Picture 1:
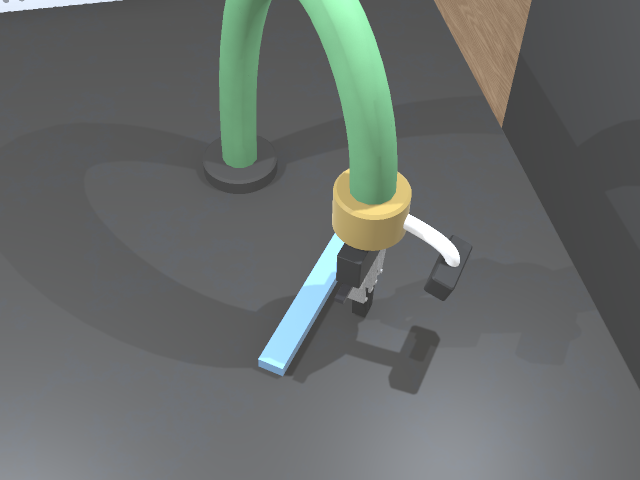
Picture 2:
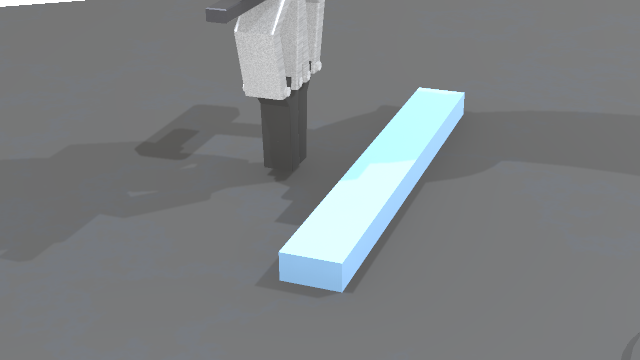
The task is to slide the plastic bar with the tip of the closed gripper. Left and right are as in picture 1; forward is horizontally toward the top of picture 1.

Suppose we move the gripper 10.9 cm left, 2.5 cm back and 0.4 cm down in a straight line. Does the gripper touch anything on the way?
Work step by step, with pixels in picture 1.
Path of the gripper's tip: (361, 308) to (257, 329)
Height above the table: 0.5 cm to 0.1 cm
After 4.0 cm, a finger hits the plastic bar at (317, 313).
Answer: Yes.
